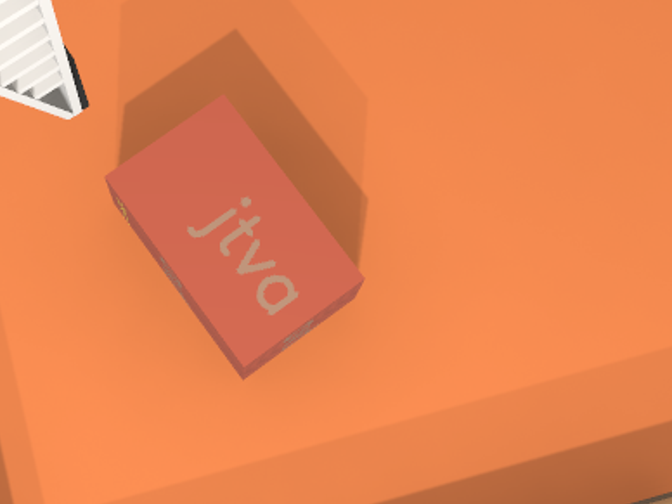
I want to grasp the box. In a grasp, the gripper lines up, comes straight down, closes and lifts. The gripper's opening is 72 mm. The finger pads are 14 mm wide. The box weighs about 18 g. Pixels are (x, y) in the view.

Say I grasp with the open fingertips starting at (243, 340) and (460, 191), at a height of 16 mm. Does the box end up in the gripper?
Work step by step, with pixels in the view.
Way in: a finger hits the box at (257, 354).
Answer: No.
